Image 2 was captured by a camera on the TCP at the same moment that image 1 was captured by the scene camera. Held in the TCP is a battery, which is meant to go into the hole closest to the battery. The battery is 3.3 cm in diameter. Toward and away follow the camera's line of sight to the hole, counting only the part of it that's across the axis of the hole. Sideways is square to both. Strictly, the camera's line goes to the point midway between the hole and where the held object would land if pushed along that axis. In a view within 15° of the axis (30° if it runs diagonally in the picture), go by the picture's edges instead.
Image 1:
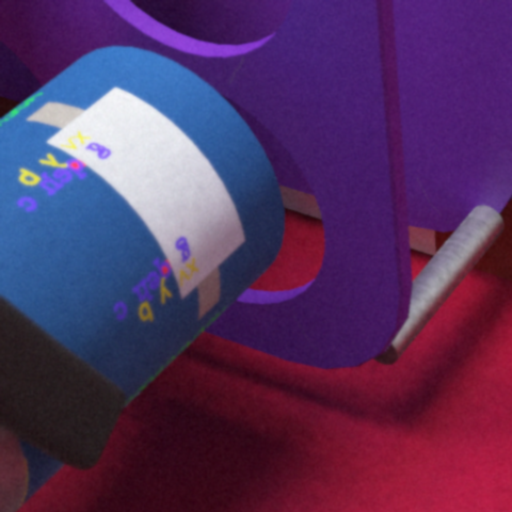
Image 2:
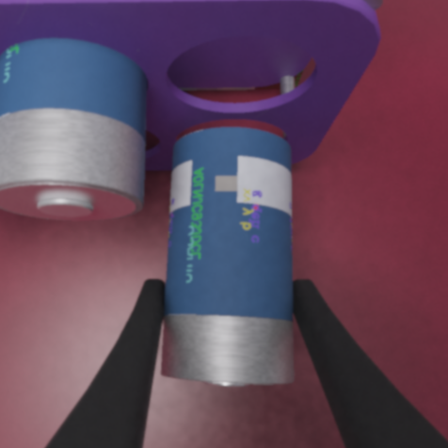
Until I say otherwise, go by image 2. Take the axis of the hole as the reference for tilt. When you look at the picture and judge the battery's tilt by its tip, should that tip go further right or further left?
The tip should go further left.
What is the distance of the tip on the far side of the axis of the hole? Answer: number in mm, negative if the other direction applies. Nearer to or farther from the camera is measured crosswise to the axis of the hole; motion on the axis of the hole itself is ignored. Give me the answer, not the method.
-7.7
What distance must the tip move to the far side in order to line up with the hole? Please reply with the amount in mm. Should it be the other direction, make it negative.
+7.7
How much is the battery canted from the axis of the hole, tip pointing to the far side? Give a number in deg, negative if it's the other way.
+1
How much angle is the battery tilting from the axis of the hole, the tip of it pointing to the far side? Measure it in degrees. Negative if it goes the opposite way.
+1
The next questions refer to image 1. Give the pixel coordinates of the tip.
(172, 167)
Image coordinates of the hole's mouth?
(208, 194)
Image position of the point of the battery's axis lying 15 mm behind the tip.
(92, 236)
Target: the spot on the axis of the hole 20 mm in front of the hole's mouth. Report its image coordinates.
(112, 288)
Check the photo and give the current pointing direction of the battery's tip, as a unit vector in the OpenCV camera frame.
[0.50, -0.59, 0.64]
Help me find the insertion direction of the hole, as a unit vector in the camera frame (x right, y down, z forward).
[0.46, -0.62, 0.64]
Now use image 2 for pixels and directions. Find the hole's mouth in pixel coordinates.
(230, 143)
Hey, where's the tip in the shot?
(231, 151)
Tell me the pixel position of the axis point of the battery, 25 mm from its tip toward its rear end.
(229, 237)
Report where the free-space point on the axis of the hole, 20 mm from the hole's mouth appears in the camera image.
(231, 207)
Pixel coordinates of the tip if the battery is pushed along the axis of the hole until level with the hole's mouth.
(231, 133)
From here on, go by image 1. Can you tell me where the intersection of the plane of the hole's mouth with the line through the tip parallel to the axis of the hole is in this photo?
(198, 143)
